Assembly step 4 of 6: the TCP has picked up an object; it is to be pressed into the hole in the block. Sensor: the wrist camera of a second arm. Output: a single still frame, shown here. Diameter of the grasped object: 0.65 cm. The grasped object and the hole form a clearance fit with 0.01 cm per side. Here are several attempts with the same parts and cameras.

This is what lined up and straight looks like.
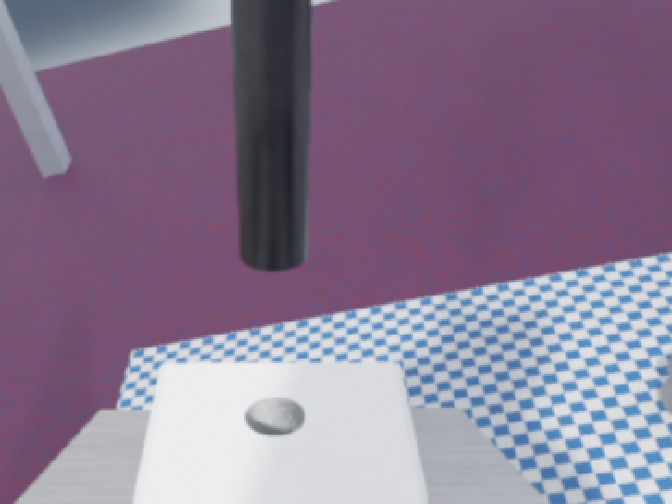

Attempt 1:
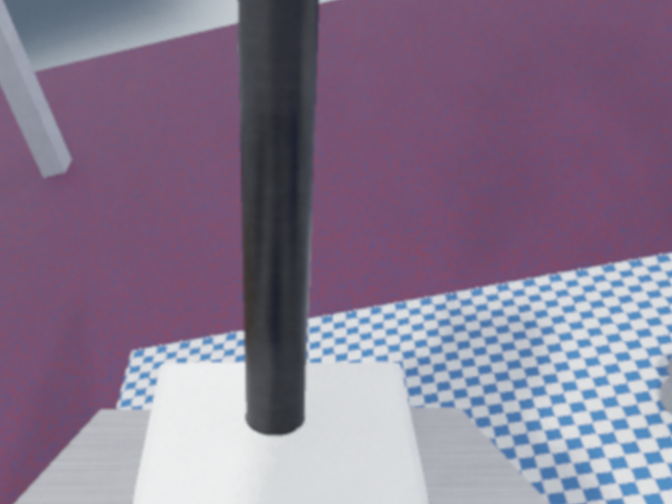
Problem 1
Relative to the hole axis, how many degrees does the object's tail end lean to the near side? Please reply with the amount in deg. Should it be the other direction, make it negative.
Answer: 1

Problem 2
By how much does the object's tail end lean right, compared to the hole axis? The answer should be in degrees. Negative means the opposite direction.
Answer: 1

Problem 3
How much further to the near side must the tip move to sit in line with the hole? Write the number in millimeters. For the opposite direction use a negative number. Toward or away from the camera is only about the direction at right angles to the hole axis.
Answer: 0

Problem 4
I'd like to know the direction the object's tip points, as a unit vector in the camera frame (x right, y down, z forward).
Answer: [-0.02, 0.83, 0.56]
